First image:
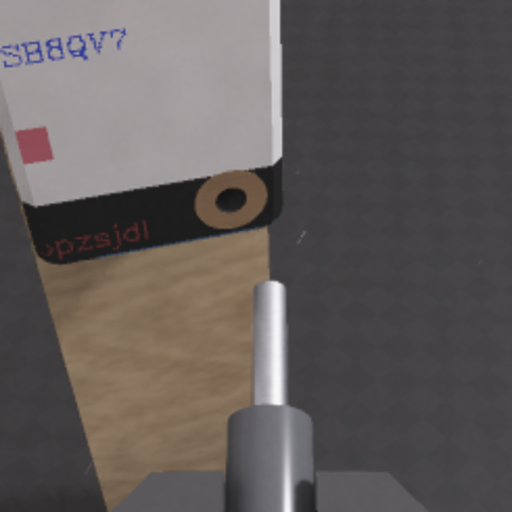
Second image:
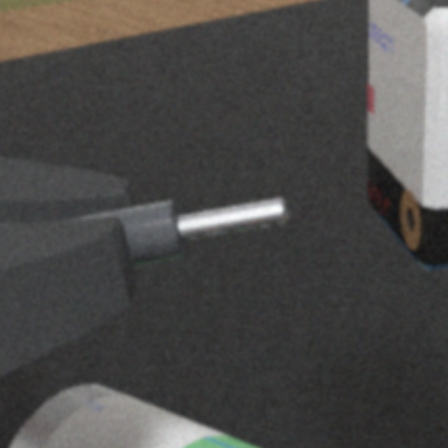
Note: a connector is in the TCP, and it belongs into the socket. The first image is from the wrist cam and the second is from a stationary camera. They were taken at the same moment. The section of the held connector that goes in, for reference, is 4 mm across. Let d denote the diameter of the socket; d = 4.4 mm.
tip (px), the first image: (269, 286)
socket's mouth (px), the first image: (231, 200)
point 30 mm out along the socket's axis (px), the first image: (286, 363)
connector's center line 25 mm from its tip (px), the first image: (269, 483)
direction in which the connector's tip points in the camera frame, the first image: [0.00, -0.86, 0.51]
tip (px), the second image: (286, 210)
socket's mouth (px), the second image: (410, 219)
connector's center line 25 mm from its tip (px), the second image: (136, 236)
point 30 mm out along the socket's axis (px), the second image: (233, 237)
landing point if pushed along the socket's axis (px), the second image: (411, 198)
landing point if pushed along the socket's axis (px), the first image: (231, 177)
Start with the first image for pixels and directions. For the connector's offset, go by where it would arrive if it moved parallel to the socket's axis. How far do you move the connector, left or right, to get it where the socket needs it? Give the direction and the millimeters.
1.0 mm left
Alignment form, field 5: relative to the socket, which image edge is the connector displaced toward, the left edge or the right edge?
Right edge
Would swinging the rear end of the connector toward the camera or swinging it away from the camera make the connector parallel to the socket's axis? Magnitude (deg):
toward, 7°
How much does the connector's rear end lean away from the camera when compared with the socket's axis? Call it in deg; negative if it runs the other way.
+7
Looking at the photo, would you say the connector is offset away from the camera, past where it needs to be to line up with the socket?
No
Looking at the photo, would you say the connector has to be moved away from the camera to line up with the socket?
Yes
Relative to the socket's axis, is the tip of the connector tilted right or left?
right
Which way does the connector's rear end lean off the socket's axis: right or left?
left
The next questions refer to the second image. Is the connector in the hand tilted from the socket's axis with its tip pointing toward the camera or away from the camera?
toward
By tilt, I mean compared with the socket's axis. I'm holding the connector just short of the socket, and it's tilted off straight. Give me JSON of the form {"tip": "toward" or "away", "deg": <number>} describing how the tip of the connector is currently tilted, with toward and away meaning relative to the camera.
{"tip": "toward", "deg": 17}
